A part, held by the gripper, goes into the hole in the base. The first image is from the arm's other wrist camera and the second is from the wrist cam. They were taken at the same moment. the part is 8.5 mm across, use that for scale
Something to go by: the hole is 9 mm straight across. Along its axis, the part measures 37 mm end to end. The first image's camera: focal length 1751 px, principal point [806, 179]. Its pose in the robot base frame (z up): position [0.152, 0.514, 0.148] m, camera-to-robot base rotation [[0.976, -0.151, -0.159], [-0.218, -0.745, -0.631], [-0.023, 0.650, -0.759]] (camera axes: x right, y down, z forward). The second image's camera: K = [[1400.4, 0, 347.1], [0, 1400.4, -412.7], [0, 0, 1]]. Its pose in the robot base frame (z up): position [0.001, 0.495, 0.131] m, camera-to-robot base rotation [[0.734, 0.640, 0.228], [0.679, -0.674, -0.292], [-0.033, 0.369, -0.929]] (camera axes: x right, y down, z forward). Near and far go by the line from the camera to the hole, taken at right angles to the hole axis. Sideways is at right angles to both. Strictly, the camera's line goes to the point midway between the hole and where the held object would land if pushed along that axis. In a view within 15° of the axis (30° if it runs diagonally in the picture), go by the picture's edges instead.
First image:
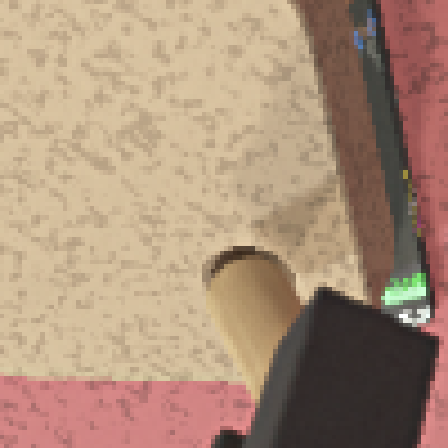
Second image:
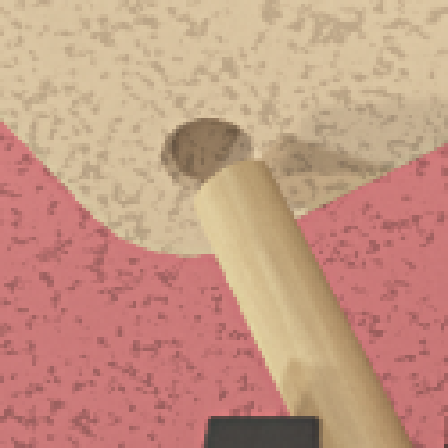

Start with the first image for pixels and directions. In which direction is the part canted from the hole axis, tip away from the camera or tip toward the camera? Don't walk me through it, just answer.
away

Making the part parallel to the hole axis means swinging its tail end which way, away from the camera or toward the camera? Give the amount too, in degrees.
29° away

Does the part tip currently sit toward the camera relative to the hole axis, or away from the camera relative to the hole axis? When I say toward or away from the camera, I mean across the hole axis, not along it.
toward

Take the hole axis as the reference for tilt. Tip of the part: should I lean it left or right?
Right.

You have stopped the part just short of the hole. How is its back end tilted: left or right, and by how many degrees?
Right, 20°
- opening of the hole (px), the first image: [252, 282]
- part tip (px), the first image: [248, 295]
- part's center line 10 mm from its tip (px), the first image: [271, 335]
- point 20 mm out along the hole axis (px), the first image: [198, 424]
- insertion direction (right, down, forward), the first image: [0.02, -0.65, 0.76]
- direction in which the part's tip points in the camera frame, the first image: [-0.49, -0.34, 0.80]
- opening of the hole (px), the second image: [211, 157]
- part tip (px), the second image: [231, 187]
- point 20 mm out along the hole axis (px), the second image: [185, 318]
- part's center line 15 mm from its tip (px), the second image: [296, 320]
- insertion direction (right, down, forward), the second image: [0.03, -0.37, 0.93]
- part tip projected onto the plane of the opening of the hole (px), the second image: [235, 156]
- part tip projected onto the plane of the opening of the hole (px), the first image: [258, 267]

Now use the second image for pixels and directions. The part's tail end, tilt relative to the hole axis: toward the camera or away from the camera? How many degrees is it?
13° away
